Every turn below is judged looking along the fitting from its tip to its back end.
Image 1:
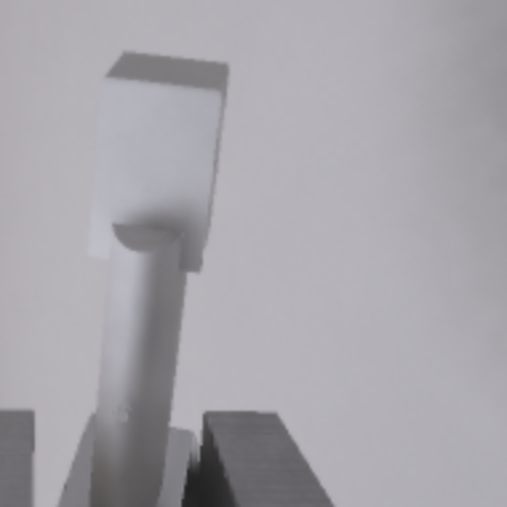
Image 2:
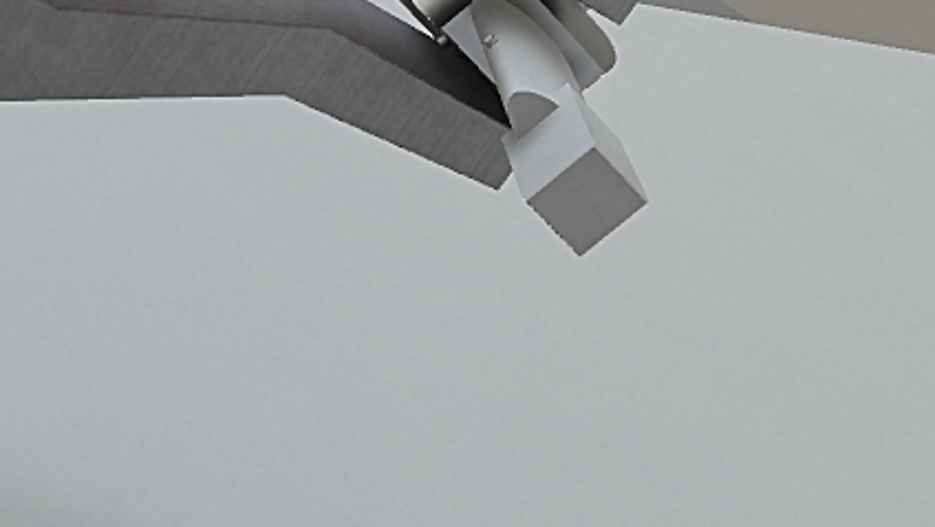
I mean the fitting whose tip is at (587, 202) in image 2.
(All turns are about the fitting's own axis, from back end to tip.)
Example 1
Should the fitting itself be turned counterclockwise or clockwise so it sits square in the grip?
counterclockwise

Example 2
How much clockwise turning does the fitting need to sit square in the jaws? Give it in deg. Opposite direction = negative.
-15
